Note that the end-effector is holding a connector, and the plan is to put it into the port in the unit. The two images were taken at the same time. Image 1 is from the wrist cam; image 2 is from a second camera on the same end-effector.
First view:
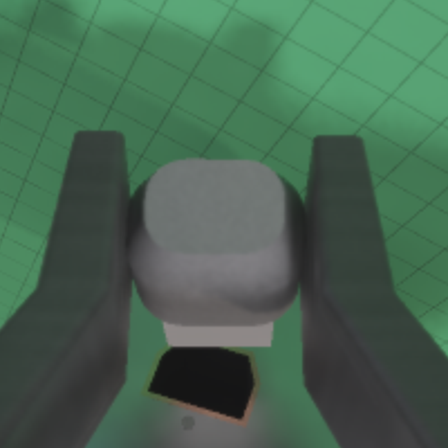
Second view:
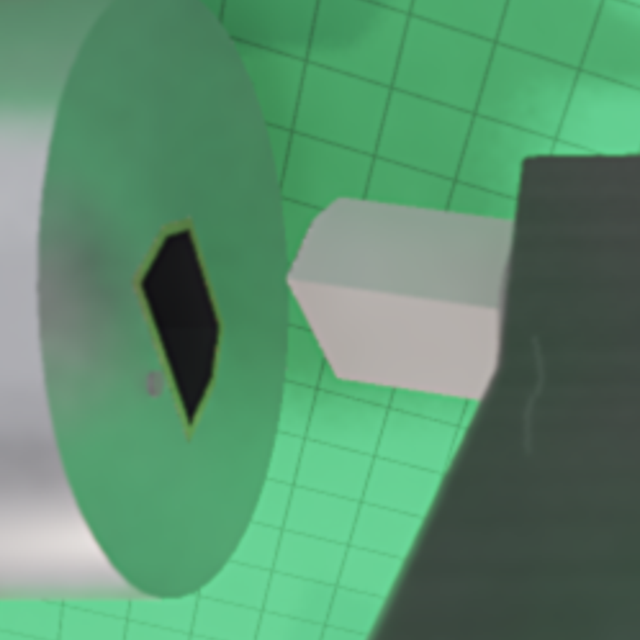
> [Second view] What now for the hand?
Swing the connector's rear end 8 deg up in the image and 7 deg farther from the camera, pivoting on its tip. Twist it 17 deg clockwise, as seen from its rear end. Shift the connector 3 mm down in the image and 4 mm closer to the camera. Then guide it straight in.
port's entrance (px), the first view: (205, 375)
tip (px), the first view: (219, 312)
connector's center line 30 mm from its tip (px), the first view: (215, 228)
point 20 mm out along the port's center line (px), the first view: (205, 308)
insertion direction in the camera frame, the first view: [-0.03, 0.55, 0.83]
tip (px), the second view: (331, 281)
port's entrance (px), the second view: (185, 317)
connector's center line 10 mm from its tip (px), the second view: (449, 298)
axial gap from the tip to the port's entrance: 10 mm
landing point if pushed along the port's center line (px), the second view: (206, 282)
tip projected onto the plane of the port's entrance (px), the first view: (219, 346)

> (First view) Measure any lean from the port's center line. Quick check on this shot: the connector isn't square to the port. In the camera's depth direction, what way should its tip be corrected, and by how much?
Toward the camera, 11°

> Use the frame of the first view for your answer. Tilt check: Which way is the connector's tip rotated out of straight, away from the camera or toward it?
The tip is rotated 11° away from the camera.

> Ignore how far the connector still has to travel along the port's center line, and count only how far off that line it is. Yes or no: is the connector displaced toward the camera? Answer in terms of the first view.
No
